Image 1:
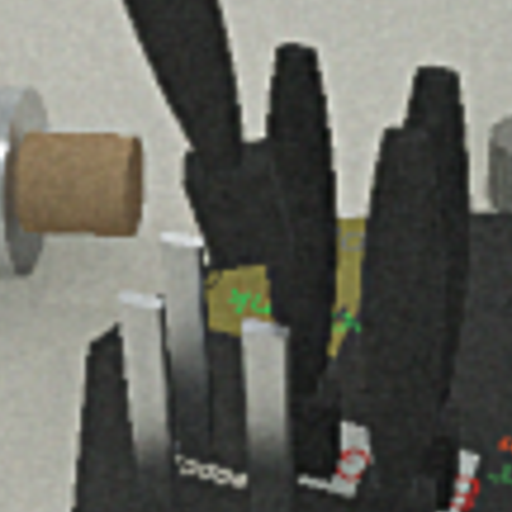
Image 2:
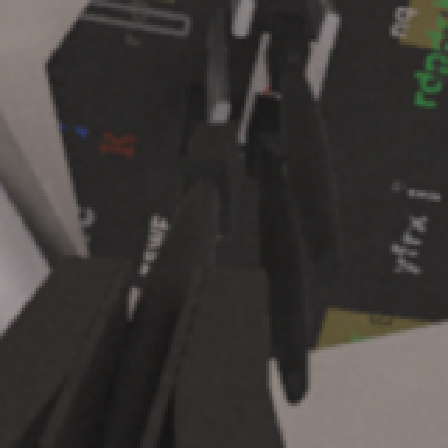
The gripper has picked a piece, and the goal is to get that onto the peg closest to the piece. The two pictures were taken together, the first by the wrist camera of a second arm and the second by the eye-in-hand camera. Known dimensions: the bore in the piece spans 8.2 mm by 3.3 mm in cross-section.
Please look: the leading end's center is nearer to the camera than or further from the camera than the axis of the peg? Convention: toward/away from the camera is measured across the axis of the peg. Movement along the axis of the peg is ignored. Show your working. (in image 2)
Image 2: leading end at (220, 155), peg at (219, 120)
Image 1: leading end at (253, 251), peg at (266, 328)
Let g be the gap along the axis, d the offset away from image 2's camera, and s the offset to the right in image 2
s ≈ 0.0 mm
In image 2 it looks 6.0 mm out along the axis: 0.48 g + 0.88 d = 6.0
In image 1 it looks 11.6 mm out along the axis: 0.75 g - 0.09 d + 0.66 s = 11.6
Solving: g = 15.3 mm, d = -1.5 mm
Answer: nearer
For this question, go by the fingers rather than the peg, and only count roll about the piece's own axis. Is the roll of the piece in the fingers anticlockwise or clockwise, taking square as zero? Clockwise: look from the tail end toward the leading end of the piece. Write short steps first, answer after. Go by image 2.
Across its leading end, its midline runs from (200, 157) to (240, 153)
Square in the fingers, that would run from (200, 153) to (240, 156)
So it's rolled about 9° anticlockwise
Answer: anticlockwise
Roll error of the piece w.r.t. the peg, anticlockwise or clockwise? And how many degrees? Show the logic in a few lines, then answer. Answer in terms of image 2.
Across its leading end, its midline runs from (200, 157) to (240, 153)
Matched to the peg, that would run from (200, 150) to (240, 160)
So it's rolled about 18° anticlockwise
Answer: 18 degrees anticlockwise
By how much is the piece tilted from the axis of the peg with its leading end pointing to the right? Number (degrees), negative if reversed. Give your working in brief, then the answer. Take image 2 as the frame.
Leading end at (220, 155)
50 mm back along its center line: (173, 299)
If it were straight, that would be at (227, 363)
The difference has a component of 51.5 px to the left
At about 7.93 px/mm, that's 51.5 / 7.93 = 6.5 mm
Its tail end leans asin(6.5 / 50) = 7° that way, so its leading end points to the right
Answer: 7
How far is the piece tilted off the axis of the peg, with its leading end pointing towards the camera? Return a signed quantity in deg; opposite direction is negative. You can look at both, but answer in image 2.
-10
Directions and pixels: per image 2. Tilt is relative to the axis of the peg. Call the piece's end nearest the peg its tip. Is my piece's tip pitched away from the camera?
Yes.
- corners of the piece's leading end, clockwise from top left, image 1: (215, 239), (293, 228), (292, 262), (212, 273)
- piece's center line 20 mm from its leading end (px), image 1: (221, 152)
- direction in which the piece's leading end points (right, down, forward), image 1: [0.24, 0.75, 0.62]
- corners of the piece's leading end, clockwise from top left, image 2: (197, 123), (237, 119), (243, 187), (203, 190)
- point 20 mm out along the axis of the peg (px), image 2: (221, 178)
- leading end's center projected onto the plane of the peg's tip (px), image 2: (219, 112)
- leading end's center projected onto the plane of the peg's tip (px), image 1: (256, 328)
